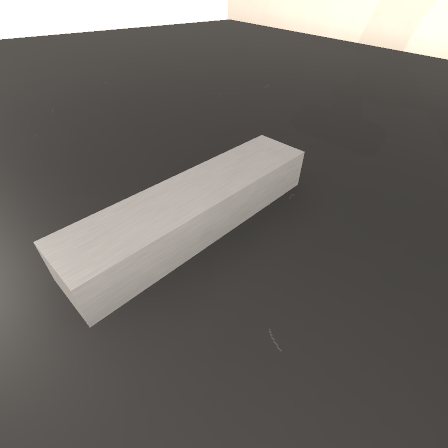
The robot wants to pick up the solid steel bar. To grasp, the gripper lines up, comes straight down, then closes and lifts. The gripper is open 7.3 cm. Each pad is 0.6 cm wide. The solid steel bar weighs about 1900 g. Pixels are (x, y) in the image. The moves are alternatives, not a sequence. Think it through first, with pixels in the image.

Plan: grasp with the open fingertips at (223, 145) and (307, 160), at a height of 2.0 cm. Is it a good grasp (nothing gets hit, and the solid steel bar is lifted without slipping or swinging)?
Way in: clear.
The fingers overlap it by 1.0 cm from their tips.
They meet a corner or a slope.
That's too steep for friction to hold.
Answer: No

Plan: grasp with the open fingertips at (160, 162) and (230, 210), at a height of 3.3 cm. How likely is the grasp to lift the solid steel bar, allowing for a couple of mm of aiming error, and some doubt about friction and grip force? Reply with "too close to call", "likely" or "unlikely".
Way in: clear.
Between the pads: nothing. They close 0.3 cm short of it.
Answer: unlikely
